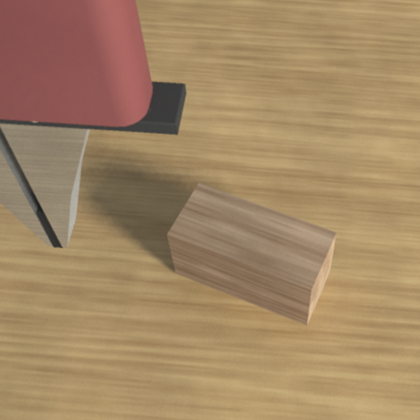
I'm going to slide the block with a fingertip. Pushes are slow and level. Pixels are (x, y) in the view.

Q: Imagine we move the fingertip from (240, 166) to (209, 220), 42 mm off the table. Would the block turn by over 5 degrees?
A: Yes
